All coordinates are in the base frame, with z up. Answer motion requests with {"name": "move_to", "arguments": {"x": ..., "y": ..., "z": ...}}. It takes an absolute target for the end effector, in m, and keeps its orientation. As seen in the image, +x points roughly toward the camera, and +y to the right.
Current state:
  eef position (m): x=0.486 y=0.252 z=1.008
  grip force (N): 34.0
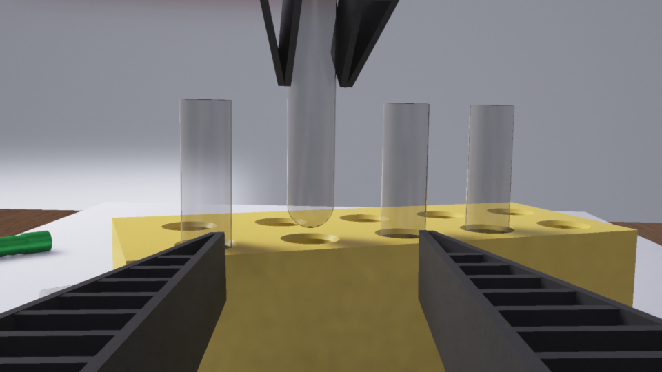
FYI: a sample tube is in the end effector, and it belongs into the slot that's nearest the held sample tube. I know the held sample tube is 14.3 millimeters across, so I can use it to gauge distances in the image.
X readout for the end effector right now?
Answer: 0.486 m
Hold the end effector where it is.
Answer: {"name": "move_to", "arguments": {"x": 0.486, "y": 0.252, "z": 1.008}}
